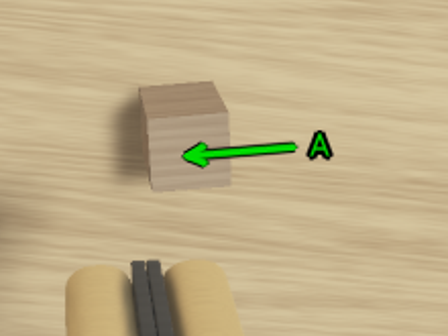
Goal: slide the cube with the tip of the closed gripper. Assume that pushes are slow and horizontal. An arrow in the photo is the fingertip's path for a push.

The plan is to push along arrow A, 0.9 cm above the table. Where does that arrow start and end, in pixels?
From (293, 147) to (187, 156)

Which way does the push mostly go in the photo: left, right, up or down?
left

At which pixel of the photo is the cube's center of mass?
(183, 134)

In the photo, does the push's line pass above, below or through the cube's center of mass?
Below it

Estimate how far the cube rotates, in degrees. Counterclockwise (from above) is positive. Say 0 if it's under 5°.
-64
